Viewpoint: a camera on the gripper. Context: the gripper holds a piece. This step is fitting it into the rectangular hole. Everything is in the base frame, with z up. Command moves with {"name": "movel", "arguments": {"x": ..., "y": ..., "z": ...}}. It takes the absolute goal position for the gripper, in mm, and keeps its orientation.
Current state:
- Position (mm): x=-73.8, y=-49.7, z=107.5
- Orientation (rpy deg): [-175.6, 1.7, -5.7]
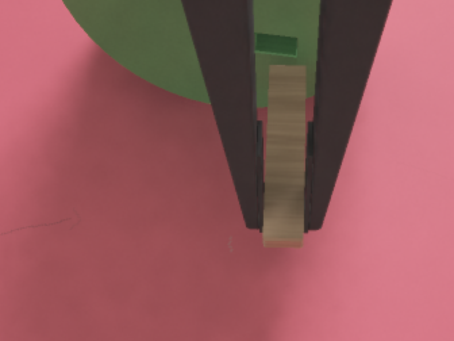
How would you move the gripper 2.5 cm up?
{"name": "movel", "arguments": {"x": -73.8, "y": -49.7, "z": 132.5}}
